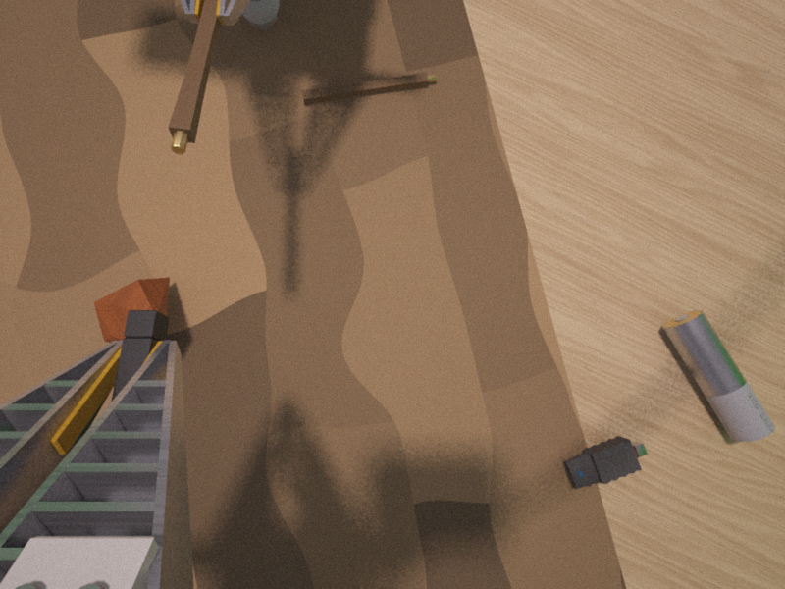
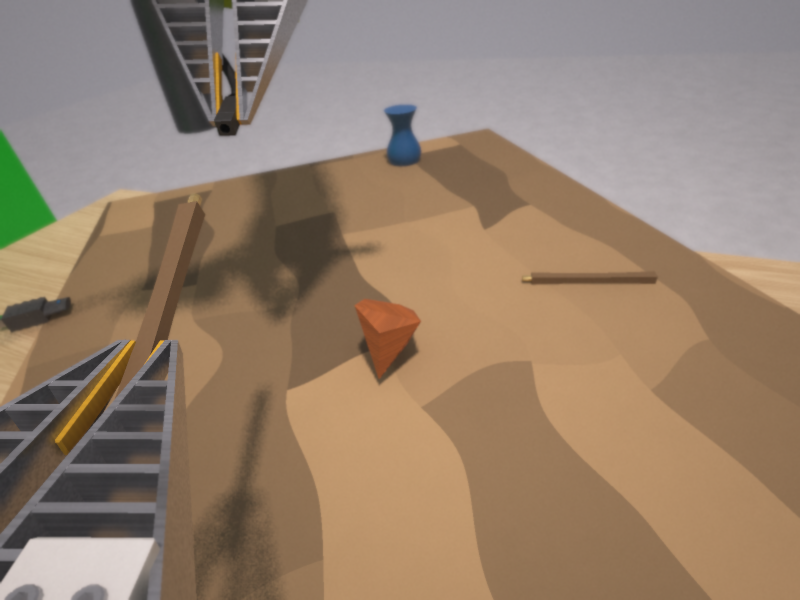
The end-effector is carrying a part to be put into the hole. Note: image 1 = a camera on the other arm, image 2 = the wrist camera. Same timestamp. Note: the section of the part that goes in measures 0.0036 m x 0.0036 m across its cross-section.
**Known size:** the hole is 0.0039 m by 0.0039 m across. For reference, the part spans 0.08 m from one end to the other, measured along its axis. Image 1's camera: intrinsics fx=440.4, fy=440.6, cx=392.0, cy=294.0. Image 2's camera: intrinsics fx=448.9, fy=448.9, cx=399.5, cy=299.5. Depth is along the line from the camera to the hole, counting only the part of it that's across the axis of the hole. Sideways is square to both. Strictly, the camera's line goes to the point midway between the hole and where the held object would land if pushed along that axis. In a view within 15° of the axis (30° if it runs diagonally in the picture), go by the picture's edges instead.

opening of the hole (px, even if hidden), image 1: (149, 313)
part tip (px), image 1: (178, 150)
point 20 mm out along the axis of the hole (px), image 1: (162, 241)
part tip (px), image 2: (195, 197)
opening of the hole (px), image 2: (224, 128)
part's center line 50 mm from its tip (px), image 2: (156, 325)
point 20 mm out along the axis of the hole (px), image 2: (214, 153)
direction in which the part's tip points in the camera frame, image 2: [-0.07, -0.79, 0.60]
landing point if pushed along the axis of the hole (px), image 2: (224, 128)
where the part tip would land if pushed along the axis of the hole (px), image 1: (149, 313)
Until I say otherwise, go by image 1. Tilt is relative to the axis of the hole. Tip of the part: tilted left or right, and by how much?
Left by 3°
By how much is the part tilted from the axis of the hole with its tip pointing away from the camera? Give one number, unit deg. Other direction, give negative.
-6
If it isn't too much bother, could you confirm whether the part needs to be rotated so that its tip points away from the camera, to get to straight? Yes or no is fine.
Yes
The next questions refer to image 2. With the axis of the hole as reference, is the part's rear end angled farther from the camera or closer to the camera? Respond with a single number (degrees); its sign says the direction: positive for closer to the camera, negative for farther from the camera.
-5
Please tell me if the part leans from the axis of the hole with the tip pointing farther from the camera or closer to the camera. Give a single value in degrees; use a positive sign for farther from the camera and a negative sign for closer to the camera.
-5
